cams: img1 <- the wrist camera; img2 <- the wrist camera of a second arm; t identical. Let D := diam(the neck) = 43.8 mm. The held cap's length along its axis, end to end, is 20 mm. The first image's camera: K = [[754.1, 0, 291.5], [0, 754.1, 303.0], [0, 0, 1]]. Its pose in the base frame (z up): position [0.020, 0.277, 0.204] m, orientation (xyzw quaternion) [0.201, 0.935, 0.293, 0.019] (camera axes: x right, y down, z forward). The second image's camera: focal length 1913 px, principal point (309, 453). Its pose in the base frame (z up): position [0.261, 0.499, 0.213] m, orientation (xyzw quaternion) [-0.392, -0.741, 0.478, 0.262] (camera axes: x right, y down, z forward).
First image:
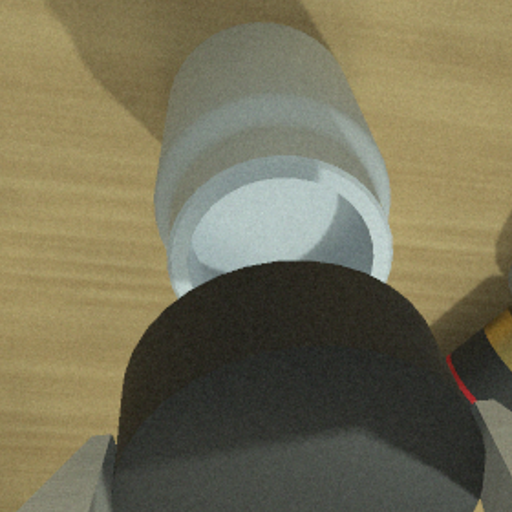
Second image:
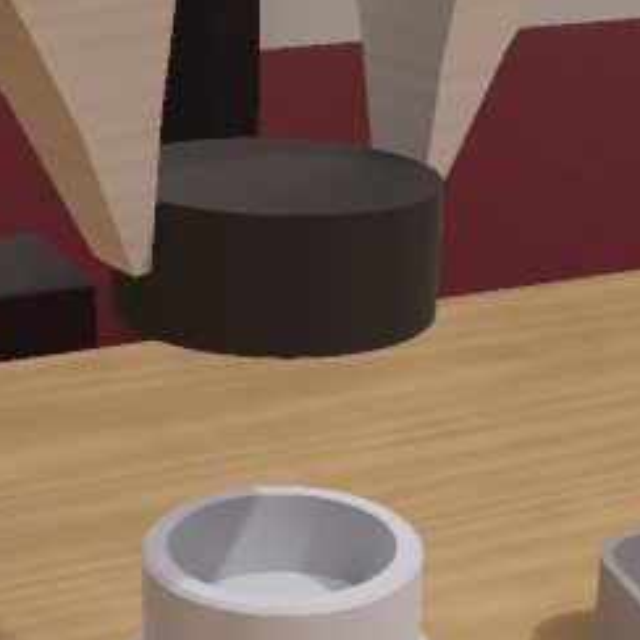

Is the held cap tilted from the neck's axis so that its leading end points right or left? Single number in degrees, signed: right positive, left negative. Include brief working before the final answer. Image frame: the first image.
Leading end at (285, 399)
10 mm back along its center line: (293, 445)
If it were straight, that would be at (290, 447)
The difference has a component of 3.3 px right
At about 7.22 px/mm, that's 3.3 / 7.22 = 0.5 mm
Its back end leans asin(0.5 / 10) = 3° that way, so its leading end points left
Answer: -3

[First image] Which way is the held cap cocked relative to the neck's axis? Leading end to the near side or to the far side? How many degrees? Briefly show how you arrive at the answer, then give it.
If it were straight, the held cap would be seen about 41° from end-on
It's seen about 40° from end-on
Its back end leans 41 - 40 = 1° to the near side, so its leading end points to the far side
Answer: Far side, 1°
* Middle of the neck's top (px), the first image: (281, 263)
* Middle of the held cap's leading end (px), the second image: (272, 307)
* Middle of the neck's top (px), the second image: (282, 542)
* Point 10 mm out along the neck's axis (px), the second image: (282, 484)
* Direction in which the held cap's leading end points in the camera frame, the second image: [-0.04, 0.93, 0.36]
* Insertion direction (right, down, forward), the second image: [-0.01, 0.91, 0.41]
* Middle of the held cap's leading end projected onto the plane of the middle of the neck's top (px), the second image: (270, 546)
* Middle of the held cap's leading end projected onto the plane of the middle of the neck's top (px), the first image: (269, 265)

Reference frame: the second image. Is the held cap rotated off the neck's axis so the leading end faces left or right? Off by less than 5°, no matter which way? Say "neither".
neither
